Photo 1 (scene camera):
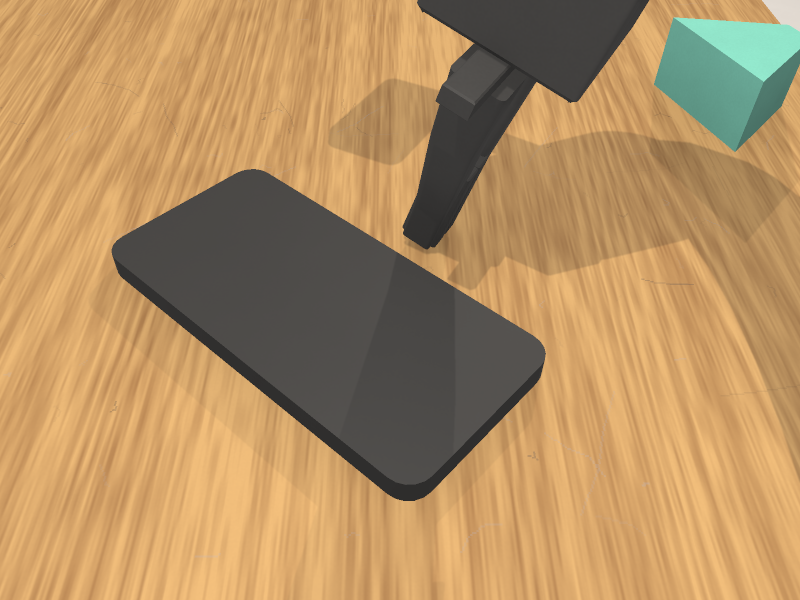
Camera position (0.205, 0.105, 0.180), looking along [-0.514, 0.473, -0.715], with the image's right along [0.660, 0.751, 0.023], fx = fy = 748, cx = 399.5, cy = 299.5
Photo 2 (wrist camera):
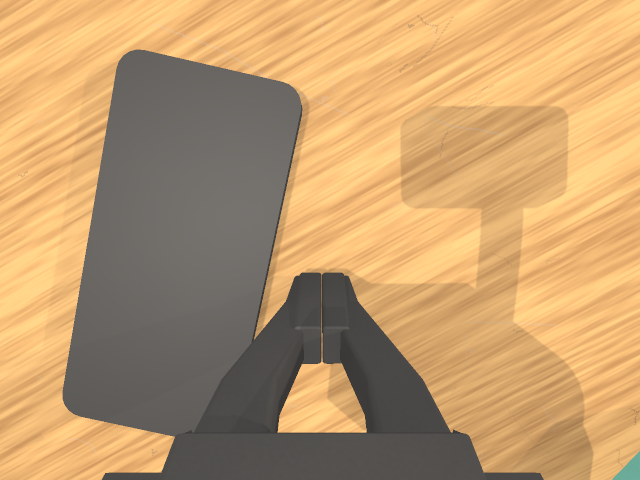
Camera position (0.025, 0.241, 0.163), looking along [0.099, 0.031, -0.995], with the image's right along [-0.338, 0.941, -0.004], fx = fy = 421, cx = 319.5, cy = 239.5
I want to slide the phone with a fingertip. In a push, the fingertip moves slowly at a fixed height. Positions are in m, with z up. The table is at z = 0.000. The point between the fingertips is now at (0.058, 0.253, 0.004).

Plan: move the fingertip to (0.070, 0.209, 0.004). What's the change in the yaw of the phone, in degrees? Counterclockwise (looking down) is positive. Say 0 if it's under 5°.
-13

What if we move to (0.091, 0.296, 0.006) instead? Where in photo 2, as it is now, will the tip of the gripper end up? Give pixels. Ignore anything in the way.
(396, 404)

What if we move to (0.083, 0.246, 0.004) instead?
(281, 343)
